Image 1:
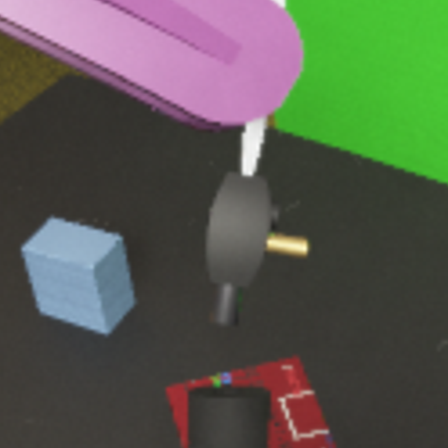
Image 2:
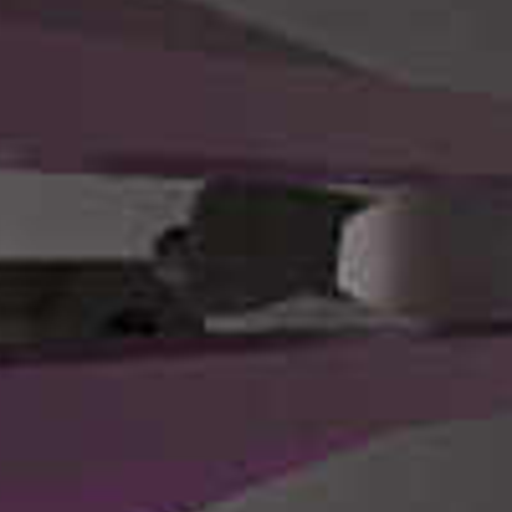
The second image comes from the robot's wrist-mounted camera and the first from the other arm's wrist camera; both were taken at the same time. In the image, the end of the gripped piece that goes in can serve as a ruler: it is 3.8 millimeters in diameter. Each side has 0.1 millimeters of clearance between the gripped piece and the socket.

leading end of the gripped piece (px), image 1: [223, 323]
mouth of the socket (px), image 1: [229, 391]
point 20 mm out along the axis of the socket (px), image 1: [230, 239]
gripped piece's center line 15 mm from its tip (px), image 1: [240, 214]
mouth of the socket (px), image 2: [131, 336]
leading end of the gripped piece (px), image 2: [177, 254]
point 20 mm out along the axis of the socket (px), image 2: [244, 346]
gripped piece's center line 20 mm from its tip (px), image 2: [346, 255]
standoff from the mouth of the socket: 8.4 mm
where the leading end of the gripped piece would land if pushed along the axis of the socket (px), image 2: [132, 255]
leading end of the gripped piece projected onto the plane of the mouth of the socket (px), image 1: [222, 384]

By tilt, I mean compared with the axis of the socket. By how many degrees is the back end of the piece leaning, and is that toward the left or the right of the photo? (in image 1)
9°, toward the right.

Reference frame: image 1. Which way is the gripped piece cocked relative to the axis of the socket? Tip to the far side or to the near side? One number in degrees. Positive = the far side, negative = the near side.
-1

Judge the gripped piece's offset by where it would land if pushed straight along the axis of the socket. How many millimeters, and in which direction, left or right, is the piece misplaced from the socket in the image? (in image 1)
0.9 mm, left

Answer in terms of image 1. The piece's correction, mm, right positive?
0.9 mm

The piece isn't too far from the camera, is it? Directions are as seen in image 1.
Yes, it is.

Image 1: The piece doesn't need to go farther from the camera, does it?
No, it doesn't.
